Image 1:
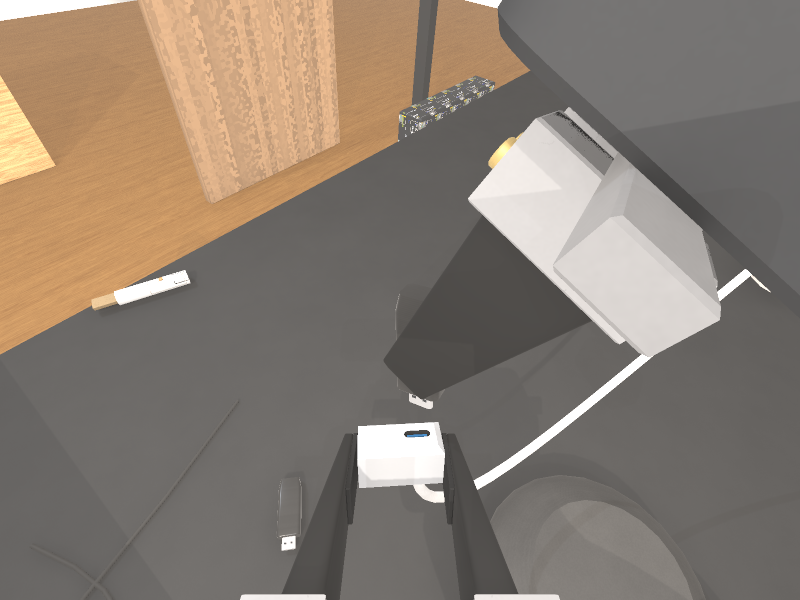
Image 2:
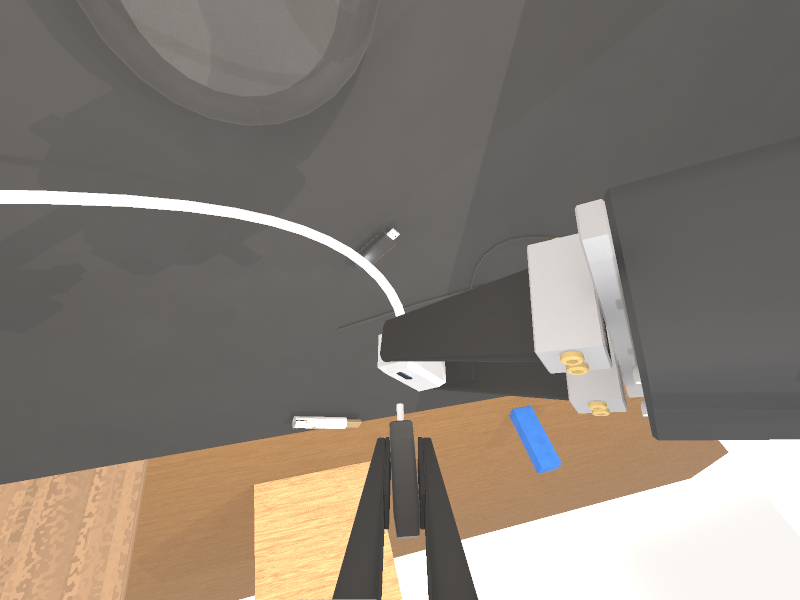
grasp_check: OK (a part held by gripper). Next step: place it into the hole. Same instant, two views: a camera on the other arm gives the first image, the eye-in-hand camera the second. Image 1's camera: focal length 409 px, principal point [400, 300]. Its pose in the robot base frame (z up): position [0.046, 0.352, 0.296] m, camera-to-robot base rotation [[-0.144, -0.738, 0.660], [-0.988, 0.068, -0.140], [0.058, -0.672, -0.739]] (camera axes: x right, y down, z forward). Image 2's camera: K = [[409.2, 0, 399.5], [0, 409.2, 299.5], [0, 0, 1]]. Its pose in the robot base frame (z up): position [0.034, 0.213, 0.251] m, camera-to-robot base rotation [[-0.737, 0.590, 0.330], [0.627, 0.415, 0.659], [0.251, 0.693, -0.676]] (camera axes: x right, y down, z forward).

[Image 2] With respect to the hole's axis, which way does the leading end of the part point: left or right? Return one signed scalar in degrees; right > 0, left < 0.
-4

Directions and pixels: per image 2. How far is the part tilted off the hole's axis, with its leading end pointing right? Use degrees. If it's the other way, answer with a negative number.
-4

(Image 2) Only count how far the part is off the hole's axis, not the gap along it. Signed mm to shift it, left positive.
-2 mm

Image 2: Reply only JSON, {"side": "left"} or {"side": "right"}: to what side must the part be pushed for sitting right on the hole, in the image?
{"side": "right"}

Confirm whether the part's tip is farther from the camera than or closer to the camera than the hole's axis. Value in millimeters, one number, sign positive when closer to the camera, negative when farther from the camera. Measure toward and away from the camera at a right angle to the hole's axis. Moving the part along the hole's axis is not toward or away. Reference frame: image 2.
0

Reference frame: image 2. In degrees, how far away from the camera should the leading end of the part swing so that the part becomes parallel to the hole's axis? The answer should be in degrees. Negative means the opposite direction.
-1

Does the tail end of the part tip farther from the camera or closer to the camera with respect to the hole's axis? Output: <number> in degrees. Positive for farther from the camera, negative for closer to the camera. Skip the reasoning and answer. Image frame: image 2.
-1

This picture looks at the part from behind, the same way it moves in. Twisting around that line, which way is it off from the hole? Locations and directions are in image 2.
Clockwise.

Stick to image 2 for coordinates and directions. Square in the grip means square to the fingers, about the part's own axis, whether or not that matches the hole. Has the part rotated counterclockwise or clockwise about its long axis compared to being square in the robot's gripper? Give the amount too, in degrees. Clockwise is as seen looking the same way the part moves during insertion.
counterclockwise, 1°
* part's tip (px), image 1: [420, 403]
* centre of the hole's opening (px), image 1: [417, 433]
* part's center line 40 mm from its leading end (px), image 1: [422, 298]
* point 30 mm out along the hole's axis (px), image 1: [420, 361]
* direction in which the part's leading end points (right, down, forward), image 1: [0.01, 0.84, 0.54]
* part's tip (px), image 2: [399, 406]
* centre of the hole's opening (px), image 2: [404, 375]
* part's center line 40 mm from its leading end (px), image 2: [407, 531]
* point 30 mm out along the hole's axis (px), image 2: [405, 458]
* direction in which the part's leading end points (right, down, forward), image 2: [-0.06, -0.84, 0.54]
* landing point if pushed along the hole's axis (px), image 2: [399, 376]
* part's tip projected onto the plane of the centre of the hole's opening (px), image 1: [419, 430]

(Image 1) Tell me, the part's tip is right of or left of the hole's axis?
right
